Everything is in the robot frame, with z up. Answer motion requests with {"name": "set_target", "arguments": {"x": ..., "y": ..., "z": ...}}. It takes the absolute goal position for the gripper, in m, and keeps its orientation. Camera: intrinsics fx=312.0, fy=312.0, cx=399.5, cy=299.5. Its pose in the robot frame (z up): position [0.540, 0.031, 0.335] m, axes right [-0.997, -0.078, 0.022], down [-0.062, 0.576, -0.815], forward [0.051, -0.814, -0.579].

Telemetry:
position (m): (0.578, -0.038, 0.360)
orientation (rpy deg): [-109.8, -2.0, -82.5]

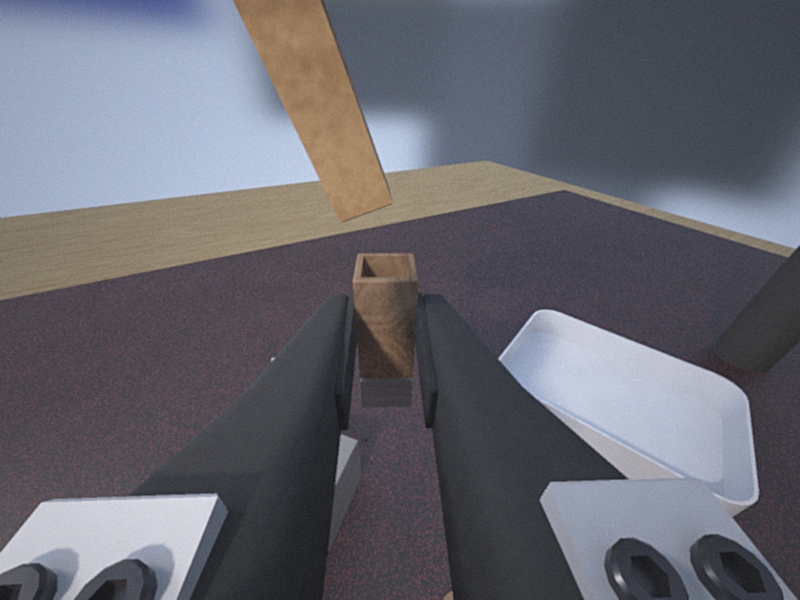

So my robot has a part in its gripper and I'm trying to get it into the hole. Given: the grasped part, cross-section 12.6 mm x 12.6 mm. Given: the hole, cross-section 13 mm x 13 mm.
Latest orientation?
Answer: [-109.8, -2.0, -82.5]

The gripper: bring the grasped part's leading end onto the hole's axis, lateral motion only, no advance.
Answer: {"name": "set_target", "arguments": {"x": 0.574, "y": -0.040, "z": 0.360}}
